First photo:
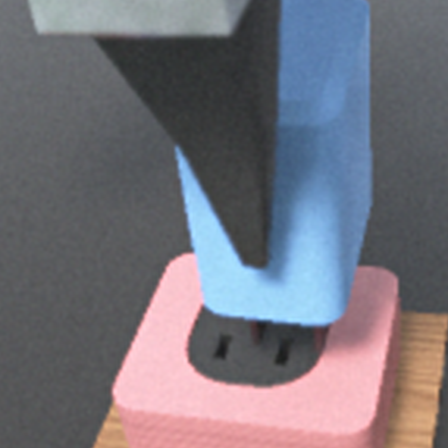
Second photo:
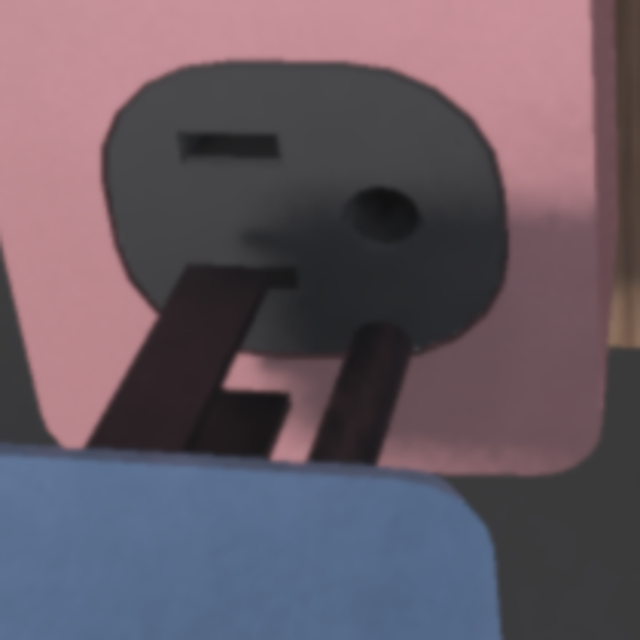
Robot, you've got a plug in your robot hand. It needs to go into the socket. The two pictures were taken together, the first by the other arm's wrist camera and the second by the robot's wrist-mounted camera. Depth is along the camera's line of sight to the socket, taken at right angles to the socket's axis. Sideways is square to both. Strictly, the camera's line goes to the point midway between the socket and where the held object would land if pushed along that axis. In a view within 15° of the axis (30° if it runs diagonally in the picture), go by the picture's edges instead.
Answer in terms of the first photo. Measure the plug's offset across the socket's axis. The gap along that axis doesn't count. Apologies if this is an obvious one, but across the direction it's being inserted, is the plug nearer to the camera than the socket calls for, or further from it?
nearer

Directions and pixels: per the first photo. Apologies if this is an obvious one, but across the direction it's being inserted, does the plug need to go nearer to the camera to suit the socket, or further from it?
further

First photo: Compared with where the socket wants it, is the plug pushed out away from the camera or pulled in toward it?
Pulled in

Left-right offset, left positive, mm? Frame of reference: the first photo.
-7.8 mm

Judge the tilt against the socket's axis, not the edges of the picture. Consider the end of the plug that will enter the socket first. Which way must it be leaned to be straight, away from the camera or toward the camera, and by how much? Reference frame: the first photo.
Toward the camera, 3°

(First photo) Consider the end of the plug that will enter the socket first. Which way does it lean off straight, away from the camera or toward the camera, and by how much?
Away from the camera, 3°

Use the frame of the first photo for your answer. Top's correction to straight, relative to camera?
3° away from the camera.
